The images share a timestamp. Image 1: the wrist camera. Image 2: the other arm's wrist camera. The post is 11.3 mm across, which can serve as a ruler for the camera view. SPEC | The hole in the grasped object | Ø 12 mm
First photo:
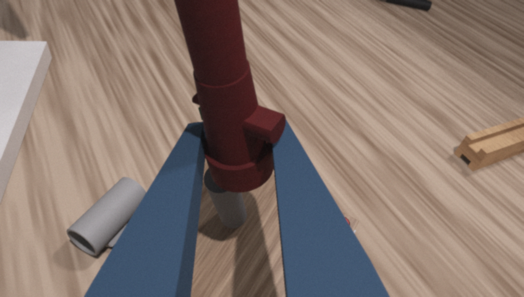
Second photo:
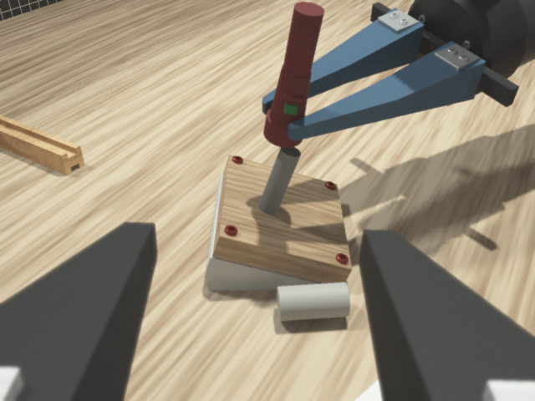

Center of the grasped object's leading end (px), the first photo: [242, 166]
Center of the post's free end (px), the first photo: [220, 177]
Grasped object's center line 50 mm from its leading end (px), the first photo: [213, 31]
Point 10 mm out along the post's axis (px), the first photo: [215, 164]
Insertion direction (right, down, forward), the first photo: [0.05, 0.48, 0.88]
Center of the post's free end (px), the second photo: [290, 150]
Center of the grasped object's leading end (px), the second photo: [283, 135]
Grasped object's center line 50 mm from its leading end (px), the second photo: [300, 49]
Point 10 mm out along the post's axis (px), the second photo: [297, 134]
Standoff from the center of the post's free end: 4.4 mm
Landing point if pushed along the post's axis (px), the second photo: [280, 142]
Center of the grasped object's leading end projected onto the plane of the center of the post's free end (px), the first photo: [243, 172]
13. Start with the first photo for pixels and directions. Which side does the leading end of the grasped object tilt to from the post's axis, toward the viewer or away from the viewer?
Toward
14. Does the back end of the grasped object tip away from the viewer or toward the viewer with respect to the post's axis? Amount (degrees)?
Away, 13°
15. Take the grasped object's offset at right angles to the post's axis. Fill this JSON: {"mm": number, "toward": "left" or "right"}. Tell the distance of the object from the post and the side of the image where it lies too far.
{"mm": 8.1, "toward": "right"}
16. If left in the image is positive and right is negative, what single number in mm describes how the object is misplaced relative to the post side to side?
-8.1 mm
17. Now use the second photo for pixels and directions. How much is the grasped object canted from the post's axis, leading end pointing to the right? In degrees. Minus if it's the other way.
7
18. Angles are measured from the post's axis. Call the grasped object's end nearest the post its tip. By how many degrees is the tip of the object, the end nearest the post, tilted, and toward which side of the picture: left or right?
7° to the right
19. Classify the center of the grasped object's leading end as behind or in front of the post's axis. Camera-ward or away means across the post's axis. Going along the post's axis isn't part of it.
Behind
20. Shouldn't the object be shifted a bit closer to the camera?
Yes
